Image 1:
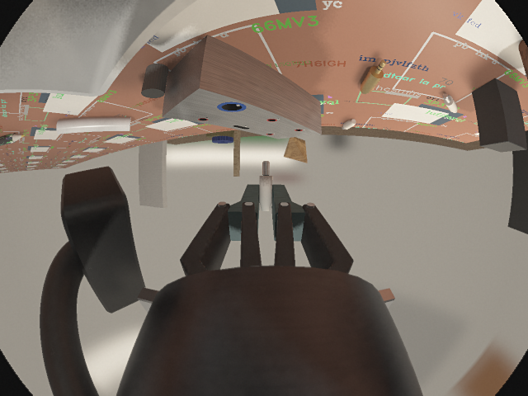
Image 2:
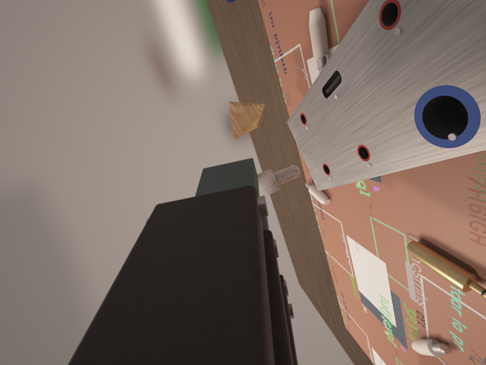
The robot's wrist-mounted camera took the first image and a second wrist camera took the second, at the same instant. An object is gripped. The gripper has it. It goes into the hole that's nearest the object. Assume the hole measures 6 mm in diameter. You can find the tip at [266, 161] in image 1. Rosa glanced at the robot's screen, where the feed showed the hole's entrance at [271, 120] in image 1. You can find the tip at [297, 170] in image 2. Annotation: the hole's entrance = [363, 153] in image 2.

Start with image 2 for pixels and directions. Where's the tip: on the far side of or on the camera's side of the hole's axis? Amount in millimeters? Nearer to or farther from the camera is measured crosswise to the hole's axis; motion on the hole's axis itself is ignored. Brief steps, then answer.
Image 2: tip at [297, 170], hole at [363, 153]
Image 1: tip at [266, 161], hole at [271, 120]
Let g be the gap along the axis, d the offset away from image 2's camera, and s the offset downward in image 2
s ≈ -4.2 mm
In image 2 it looks 25.1 mm out along the axis: 0.83 g + 0.56 d + 0.01 s = 25.1
In image 1 it looks -4.0 mm across the axis (right is positive): 0.6 d + 0.8 s = -4.0
Solving: g = 31.0 mm, d = -1.1 mm
Answer: Camera's side, 1.1 mm
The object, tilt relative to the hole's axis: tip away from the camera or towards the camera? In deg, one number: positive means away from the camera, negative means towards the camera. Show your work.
Tip at [297, 170]
10 mm back along its center line: [276, 179]
If it were straight, that would be at [276, 179]
The difference has a component of 0.0 px away from the camera
At about 0.61 px/mm, that's 0.0 / 0.61 = 0.0 mm
Its rear end leans asin(0.0 / 10) = 0° that way
Answer: 0
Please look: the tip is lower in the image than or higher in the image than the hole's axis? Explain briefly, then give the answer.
Tip at [297, 170], hole at [363, 153]
Gap along the axis ≈ 31.2 mm
Pushed straight in, it lands at [361, 143]
Its miss has a component of 9.5 px up in the image
Scale that way ≈ 2.28 px/mm
Offset = 9.5 / 2.28 = 4.2 mm
Answer: Higher
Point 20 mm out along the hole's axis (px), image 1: [271, 146]
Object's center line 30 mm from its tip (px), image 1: [265, 201]
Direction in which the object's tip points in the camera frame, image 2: [0.92, -0.37, 0.12]
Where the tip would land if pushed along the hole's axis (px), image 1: [266, 120]
